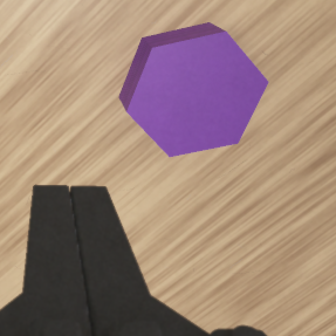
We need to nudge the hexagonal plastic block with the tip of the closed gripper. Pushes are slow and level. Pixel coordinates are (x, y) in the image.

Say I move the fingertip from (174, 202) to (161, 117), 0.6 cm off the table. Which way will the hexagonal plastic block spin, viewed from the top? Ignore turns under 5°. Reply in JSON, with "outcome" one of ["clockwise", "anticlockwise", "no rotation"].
{"outcome": "clockwise"}
